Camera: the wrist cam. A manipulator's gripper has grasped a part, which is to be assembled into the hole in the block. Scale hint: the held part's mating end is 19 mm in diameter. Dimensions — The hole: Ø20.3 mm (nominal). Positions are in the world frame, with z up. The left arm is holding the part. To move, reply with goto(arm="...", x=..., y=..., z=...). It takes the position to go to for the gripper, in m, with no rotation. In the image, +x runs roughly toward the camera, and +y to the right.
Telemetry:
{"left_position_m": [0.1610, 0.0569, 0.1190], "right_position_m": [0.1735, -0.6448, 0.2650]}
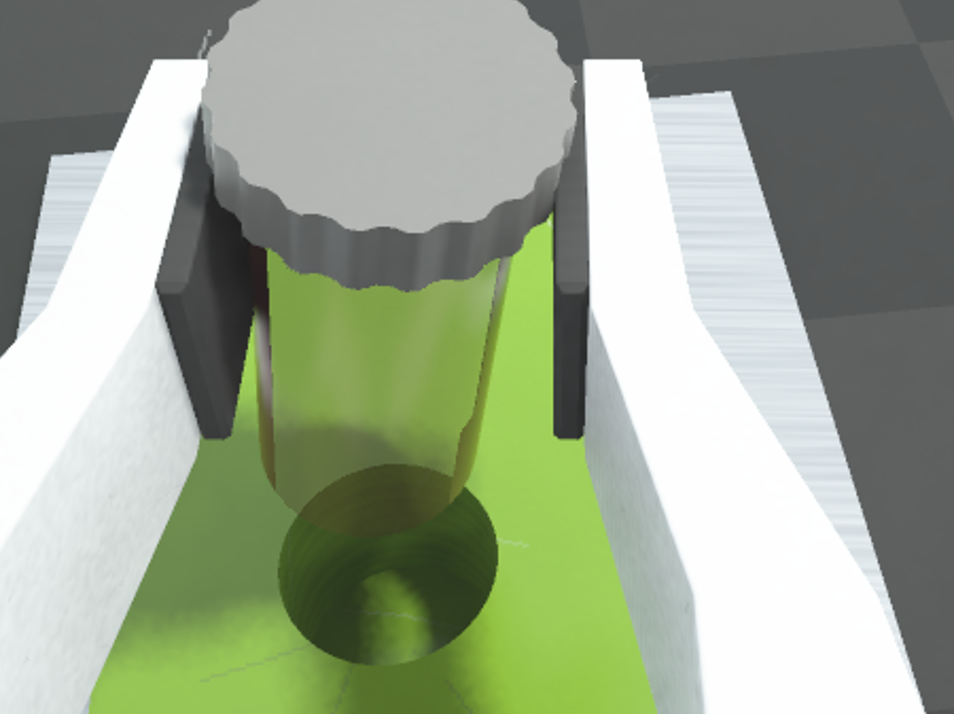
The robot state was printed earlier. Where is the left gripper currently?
[0.1610, 0.0569, 0.1190]
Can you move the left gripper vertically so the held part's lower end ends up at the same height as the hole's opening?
goto(arm="left", x=0.1610, y=0.0569, z=0.1064)
